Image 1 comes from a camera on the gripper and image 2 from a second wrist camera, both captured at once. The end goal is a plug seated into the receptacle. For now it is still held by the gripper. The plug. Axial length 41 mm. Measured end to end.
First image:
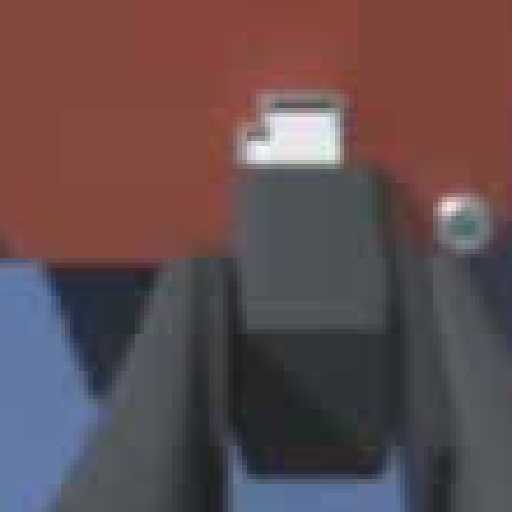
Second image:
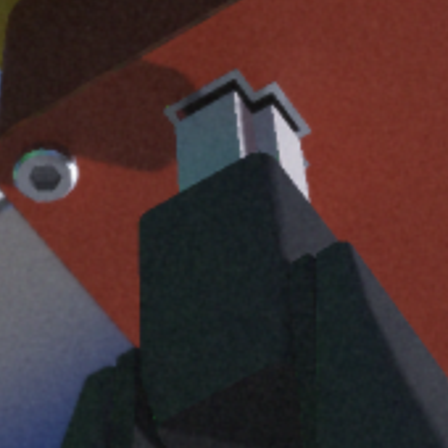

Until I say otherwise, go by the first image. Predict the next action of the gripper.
It's lined up and straight, so push it straight in.
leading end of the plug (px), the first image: (301, 162)
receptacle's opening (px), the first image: (300, 153)
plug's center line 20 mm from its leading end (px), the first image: (307, 265)
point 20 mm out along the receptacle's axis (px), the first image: (306, 254)
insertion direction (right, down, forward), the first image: [0.00, -0.34, 0.94]
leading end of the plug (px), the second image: (236, 148)
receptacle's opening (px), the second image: (237, 138)
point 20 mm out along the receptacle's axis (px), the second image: (250, 265)
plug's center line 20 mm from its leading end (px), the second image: (250, 277)
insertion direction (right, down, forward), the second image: [-0.04, -0.46, 0.89]
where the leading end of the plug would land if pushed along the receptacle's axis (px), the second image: (235, 137)
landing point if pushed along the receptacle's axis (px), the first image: (300, 154)

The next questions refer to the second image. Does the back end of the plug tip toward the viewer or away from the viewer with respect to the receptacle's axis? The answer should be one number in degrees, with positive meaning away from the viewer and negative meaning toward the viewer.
0

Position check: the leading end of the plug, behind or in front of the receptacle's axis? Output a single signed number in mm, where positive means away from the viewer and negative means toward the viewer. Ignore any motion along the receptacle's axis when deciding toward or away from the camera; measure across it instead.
0
